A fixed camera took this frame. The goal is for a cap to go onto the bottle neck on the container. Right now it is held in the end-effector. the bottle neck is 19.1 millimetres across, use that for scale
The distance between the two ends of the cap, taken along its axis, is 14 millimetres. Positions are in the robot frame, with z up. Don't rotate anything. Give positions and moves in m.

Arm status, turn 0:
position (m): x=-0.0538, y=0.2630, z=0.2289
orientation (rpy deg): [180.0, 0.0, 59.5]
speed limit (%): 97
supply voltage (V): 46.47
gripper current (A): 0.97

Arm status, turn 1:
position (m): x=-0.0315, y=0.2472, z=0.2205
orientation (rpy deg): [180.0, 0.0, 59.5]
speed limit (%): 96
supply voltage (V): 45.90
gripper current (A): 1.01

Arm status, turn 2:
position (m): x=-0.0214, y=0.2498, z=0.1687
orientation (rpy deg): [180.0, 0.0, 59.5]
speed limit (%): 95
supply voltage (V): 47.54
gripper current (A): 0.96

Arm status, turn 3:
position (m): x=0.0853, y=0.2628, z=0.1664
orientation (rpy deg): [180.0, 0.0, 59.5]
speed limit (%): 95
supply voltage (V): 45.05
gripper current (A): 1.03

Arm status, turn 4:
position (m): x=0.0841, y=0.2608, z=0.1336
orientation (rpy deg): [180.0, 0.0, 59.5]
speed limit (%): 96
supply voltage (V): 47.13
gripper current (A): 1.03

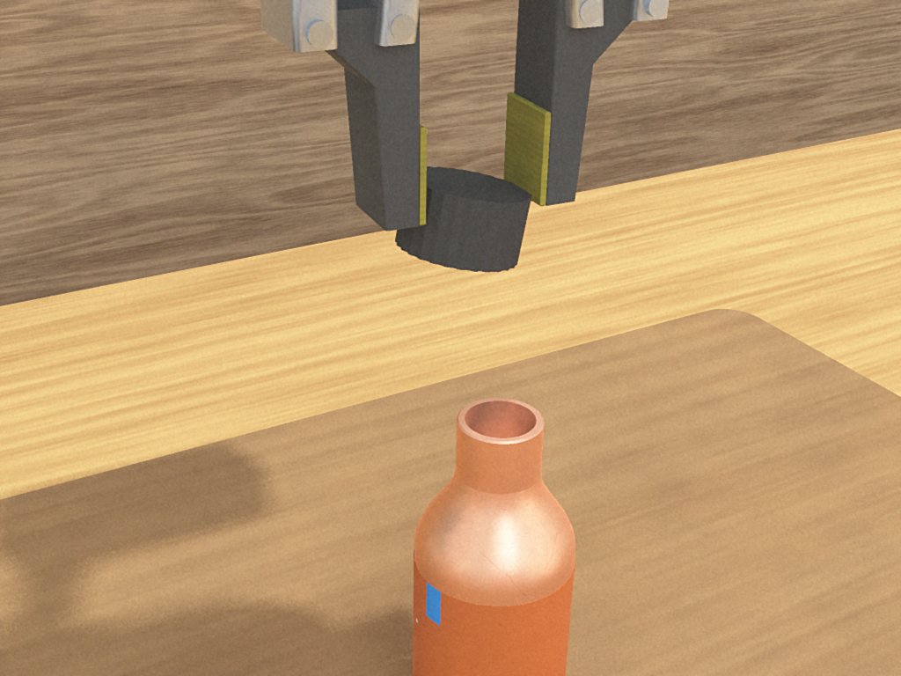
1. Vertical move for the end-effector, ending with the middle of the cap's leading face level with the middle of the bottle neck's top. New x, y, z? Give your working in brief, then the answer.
Now at x=0.0841, y=0.2608, z=0.1336
Move by x=0.0000, y=0.0000, z=-0.0389
x: 0.0841 + 0.0000 = 0.0841
y: 0.2608 + 0.0000 = 0.2608
z: 0.1336 - 0.0389 = 0.0947
Answer: x=0.0841, y=0.2608, z=0.0947
